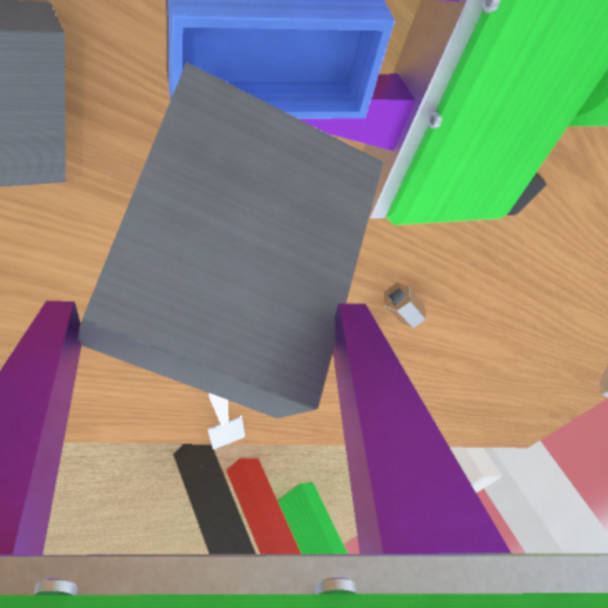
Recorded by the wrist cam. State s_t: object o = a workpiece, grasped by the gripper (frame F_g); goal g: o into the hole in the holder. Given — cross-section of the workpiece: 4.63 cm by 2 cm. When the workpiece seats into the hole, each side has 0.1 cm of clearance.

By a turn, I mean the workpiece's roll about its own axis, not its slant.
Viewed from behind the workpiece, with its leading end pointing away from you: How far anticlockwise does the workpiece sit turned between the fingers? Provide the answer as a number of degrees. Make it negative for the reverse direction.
-17
